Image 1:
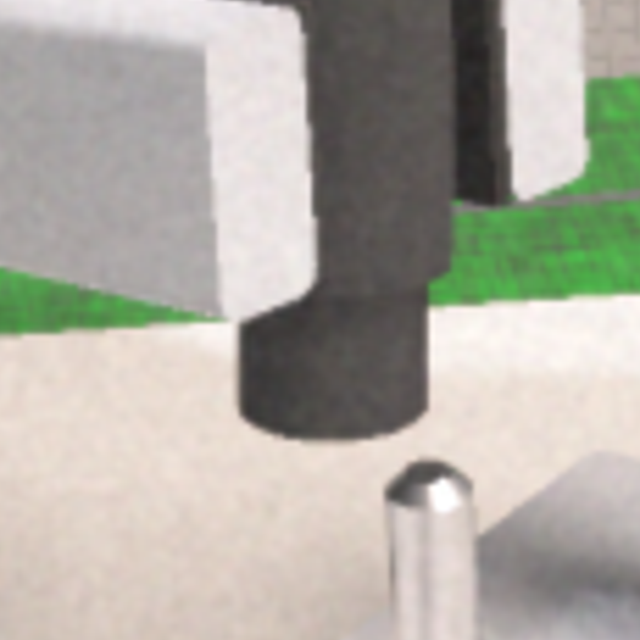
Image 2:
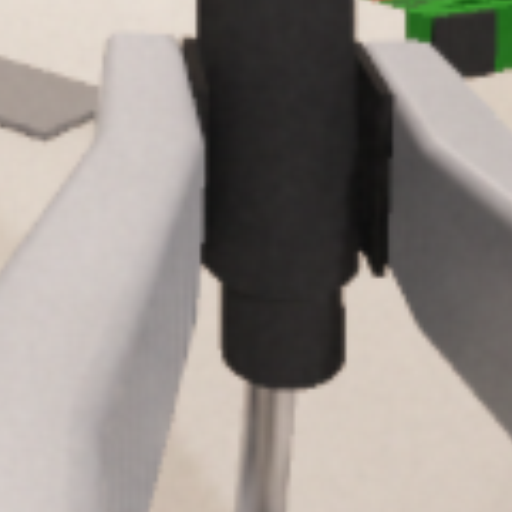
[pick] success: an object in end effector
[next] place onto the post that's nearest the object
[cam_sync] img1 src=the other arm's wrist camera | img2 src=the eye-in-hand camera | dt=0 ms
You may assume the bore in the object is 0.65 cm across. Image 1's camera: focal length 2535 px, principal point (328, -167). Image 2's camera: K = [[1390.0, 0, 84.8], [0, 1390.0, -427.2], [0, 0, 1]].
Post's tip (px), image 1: (428, 471)
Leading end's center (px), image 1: (333, 409)
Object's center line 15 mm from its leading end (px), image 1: (330, 202)
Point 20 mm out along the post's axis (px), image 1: (413, 196)
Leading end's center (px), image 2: (283, 355)
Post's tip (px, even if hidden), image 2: (275, 328)
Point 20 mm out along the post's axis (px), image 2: (289, 153)
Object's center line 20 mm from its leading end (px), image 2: (278, 173)
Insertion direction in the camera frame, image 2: [-0.09, 1.00, -0.04]
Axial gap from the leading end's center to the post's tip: 1.6 mm
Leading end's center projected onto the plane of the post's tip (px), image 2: (281, 370)
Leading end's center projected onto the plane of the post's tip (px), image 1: (334, 430)

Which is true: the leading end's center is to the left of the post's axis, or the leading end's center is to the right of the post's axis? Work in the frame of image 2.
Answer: Right

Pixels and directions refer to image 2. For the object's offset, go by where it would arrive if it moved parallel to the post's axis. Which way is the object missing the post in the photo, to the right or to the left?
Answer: It's missing it to the right.

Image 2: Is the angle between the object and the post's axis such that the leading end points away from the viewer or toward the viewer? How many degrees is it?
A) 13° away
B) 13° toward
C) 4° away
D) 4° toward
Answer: C

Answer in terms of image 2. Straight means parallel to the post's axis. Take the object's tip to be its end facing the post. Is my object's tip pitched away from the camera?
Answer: Yes.

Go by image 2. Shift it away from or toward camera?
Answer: Away

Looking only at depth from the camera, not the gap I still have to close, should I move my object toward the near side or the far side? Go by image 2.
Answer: Toward the far side.

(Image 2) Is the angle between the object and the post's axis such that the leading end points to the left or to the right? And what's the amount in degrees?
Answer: 6° right

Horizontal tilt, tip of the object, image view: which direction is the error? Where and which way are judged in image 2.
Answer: Right

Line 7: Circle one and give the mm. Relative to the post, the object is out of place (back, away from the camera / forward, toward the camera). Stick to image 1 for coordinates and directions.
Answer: Back, away from the camera, 6.8 mm

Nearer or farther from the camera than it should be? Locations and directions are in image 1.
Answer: farther

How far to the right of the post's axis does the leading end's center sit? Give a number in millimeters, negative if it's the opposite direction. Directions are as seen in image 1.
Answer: -6.3
